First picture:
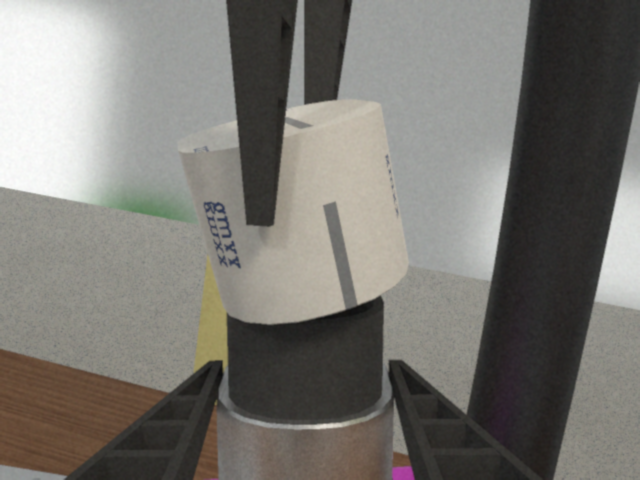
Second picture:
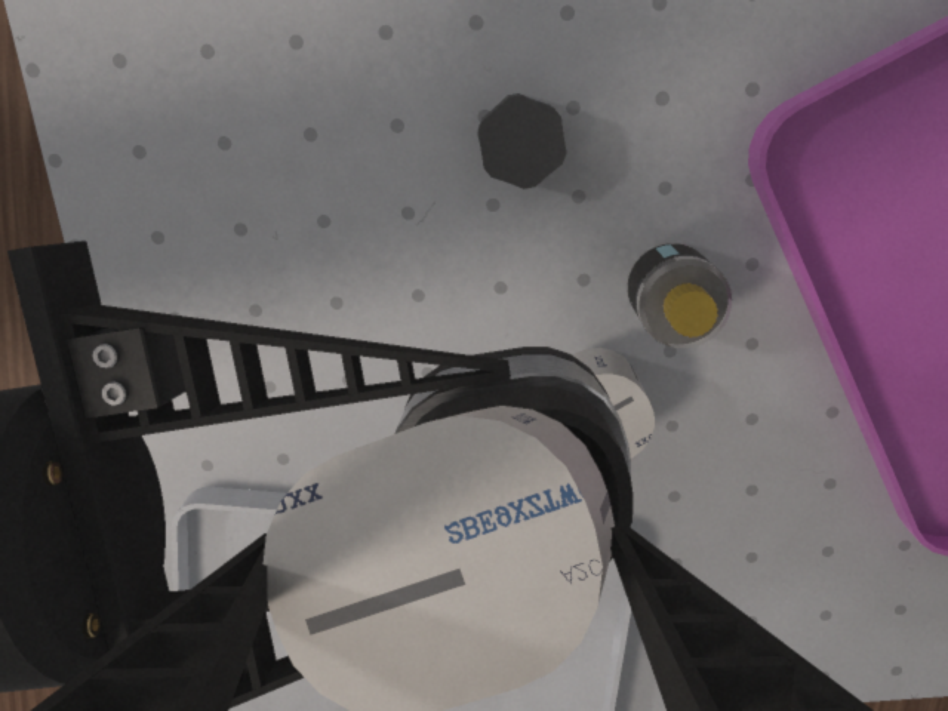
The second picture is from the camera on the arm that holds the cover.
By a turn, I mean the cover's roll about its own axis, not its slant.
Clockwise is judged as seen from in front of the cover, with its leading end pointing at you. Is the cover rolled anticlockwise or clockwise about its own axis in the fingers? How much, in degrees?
20 degrees clockwise
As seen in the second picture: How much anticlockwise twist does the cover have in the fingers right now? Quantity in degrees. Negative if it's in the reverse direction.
20
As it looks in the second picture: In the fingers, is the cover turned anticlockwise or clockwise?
anticlockwise
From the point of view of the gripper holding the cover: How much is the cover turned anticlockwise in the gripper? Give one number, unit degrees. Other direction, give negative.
20
